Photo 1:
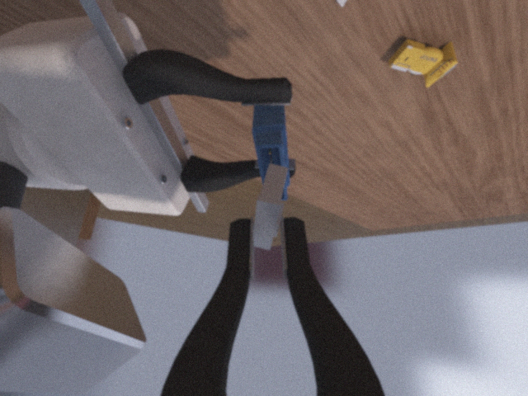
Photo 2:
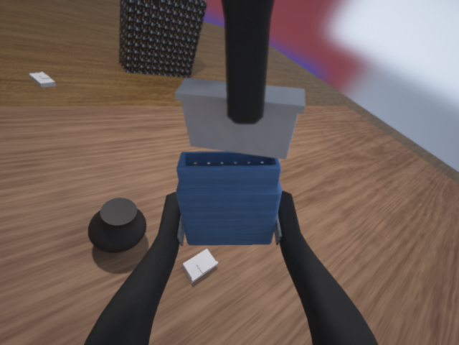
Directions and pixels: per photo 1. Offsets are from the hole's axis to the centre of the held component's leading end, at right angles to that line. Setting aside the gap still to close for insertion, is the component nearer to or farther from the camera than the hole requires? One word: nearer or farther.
farther
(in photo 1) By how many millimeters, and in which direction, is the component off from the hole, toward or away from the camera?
3 mm away from the camera
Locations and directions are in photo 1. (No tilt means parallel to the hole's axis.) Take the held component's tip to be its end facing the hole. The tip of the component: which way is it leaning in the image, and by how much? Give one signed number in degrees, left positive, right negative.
-11°
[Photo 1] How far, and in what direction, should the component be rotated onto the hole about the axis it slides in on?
13 degrees counterclockwise
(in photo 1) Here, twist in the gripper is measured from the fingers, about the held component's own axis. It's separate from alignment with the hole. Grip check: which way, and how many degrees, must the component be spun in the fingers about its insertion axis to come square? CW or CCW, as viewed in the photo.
CCW 6°
